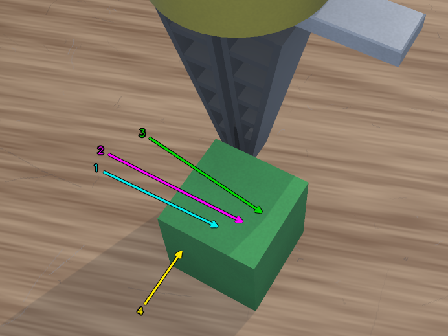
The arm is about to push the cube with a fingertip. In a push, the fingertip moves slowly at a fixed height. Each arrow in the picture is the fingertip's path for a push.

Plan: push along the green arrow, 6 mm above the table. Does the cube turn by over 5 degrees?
Yes.
